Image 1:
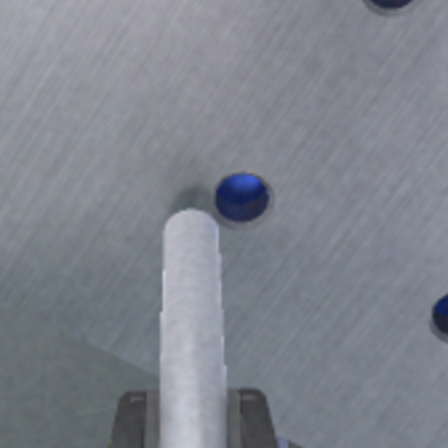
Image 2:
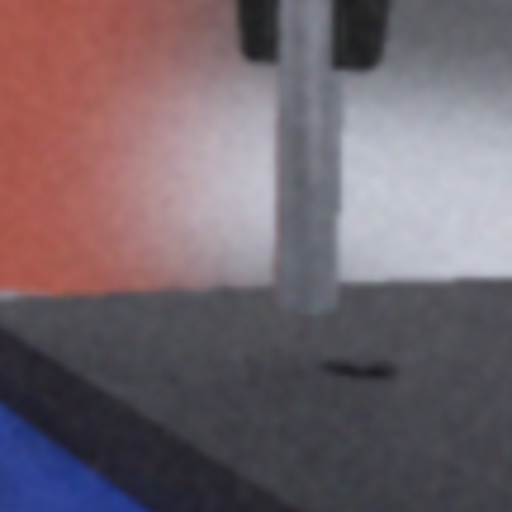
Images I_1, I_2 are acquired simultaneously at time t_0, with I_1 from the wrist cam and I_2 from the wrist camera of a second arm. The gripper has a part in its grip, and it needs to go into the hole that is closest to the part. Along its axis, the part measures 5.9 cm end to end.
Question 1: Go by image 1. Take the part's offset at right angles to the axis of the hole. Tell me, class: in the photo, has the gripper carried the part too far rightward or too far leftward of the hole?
It has carried it too far leftward.

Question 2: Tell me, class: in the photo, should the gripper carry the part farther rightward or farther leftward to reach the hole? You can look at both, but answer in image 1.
It should carry it farther rightward.

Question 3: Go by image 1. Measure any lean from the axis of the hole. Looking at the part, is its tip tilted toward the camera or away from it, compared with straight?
toward

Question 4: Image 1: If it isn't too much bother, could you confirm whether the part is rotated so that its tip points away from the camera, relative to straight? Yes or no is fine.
No

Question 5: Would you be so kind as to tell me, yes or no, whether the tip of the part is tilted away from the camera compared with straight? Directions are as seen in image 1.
No
